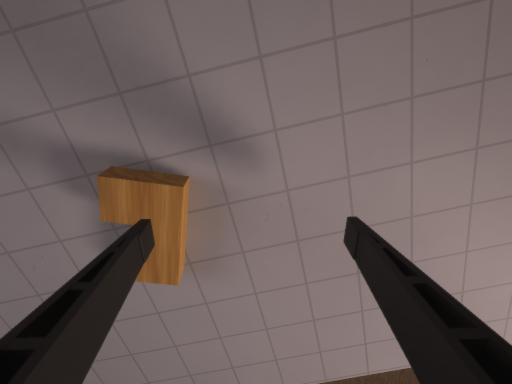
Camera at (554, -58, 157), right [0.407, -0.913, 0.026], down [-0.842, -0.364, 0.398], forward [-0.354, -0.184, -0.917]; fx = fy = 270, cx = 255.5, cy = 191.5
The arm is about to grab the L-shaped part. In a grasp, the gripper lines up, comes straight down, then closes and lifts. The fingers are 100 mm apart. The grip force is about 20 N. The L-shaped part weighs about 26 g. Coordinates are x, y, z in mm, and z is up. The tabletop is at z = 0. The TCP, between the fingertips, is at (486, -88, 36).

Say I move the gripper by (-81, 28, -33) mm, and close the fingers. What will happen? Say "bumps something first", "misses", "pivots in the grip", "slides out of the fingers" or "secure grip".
misses

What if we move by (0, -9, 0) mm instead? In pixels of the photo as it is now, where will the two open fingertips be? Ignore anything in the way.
(169, 237) and (359, 235)

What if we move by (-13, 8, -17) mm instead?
(142, 230) and (312, 227)

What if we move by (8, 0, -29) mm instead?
(172, 195) and (336, 193)

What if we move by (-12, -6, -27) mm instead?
(170, 227) and (328, 225)
